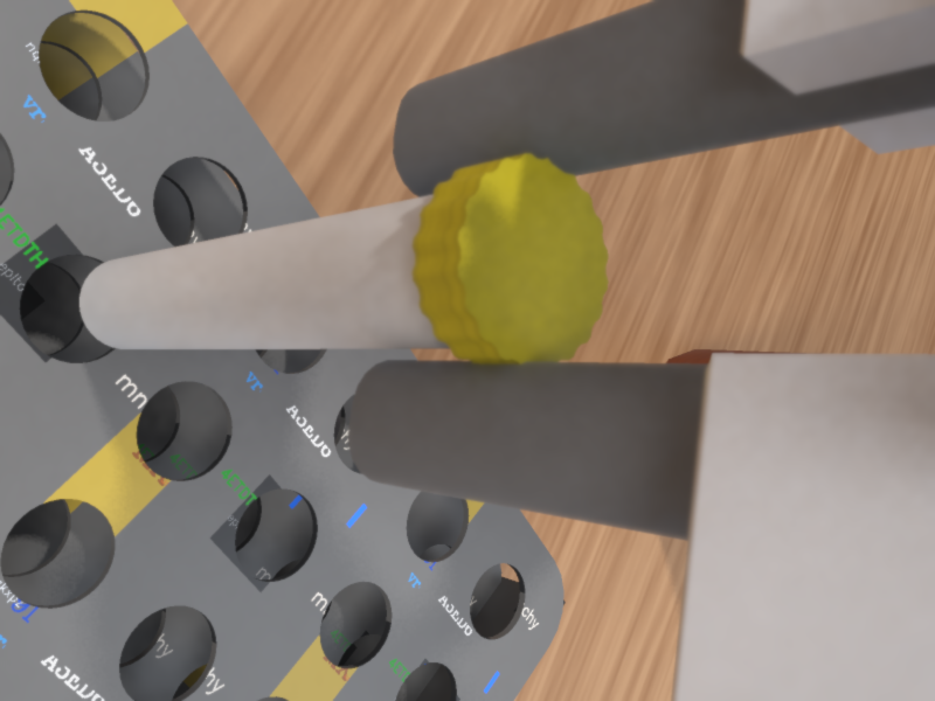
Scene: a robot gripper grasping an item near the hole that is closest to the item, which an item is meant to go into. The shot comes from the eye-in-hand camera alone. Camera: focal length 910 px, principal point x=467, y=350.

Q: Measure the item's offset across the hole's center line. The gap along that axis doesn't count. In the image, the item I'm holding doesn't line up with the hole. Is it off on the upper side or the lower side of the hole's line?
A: upper
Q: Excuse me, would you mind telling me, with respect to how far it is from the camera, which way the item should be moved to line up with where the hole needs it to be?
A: Nearer the camera
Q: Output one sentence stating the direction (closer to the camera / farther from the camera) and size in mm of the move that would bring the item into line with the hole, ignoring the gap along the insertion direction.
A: Move it 5.6 mm closer to the camera.
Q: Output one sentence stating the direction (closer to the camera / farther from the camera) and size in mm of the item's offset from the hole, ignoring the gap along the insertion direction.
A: The item is 5.6 mm farther from the camera.
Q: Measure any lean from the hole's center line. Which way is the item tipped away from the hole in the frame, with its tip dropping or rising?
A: dropping
